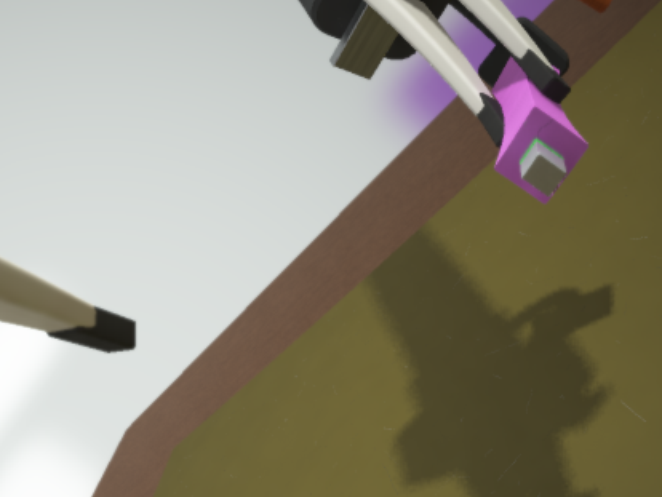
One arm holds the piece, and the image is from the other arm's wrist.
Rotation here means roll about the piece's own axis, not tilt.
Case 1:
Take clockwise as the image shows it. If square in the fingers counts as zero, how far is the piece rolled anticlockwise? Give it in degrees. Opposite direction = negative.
7
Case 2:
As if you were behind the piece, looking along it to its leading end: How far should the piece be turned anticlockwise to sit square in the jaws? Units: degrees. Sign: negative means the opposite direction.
7
